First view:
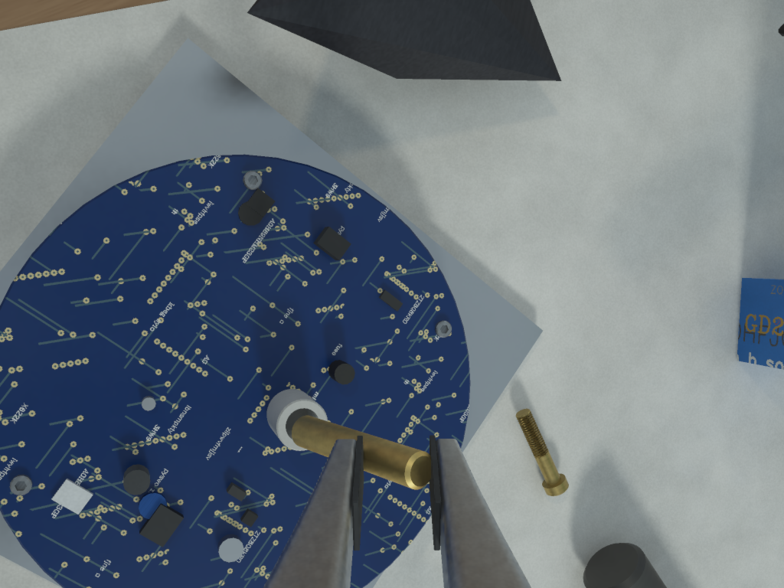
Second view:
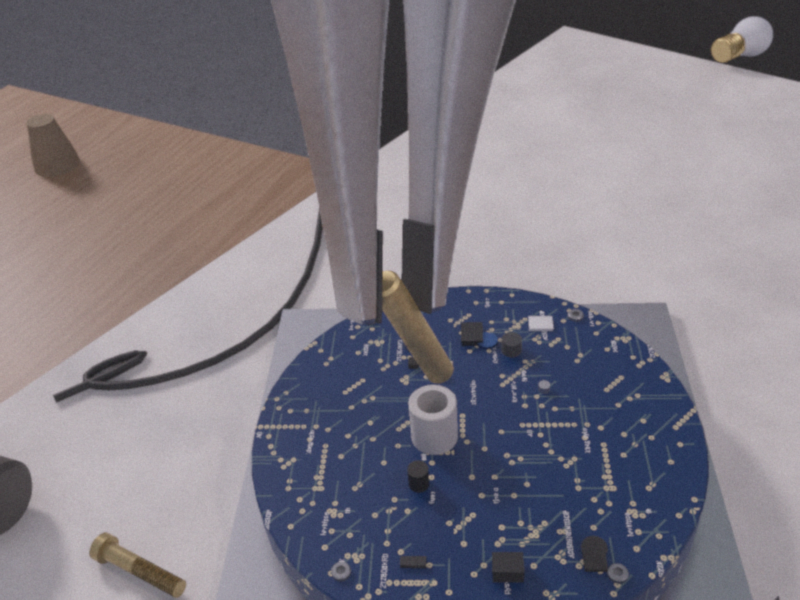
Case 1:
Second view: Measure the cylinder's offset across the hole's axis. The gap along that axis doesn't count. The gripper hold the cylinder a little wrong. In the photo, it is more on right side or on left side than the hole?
Right side
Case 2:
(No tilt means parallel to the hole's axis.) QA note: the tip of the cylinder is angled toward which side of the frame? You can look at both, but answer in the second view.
Right
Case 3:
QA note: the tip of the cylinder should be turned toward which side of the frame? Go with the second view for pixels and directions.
Left
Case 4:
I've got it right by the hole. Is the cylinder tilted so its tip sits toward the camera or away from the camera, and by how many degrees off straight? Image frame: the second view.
Tip away from the camera, 12°
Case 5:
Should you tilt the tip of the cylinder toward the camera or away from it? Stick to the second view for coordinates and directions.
toward
